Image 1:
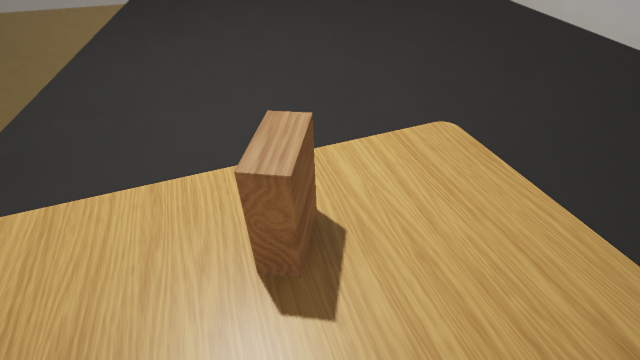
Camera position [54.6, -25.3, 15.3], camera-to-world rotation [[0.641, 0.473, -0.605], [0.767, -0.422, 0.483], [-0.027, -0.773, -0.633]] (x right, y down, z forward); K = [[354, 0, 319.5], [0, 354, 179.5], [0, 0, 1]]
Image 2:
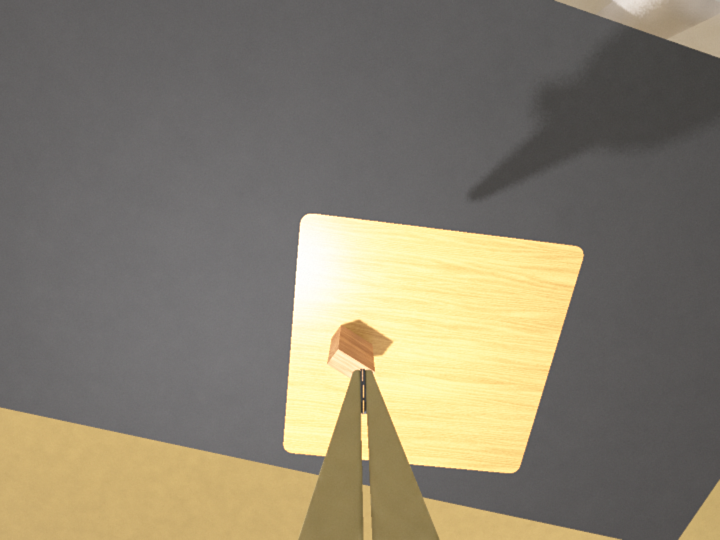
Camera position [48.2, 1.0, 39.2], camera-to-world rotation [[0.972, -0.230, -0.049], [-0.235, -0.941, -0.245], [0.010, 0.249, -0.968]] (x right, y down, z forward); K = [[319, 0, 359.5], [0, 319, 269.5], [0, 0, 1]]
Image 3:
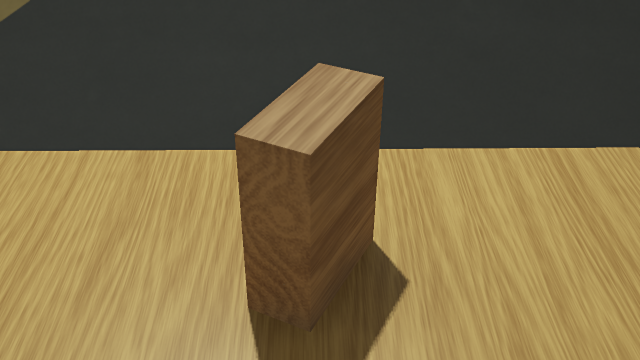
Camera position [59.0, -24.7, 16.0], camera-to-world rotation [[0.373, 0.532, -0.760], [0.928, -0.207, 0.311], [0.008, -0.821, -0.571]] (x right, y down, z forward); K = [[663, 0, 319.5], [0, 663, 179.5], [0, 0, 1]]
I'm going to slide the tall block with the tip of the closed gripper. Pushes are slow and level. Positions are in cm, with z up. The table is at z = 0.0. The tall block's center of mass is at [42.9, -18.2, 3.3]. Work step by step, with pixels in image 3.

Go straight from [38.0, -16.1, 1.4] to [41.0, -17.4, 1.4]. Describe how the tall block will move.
Center of mass: [314, 195]
Path: [319, 157] to [316, 205]
The line of the push goes through the center of mass.
That leaves almost no lever to turn it.
Answer: It slides along with almost no turn.
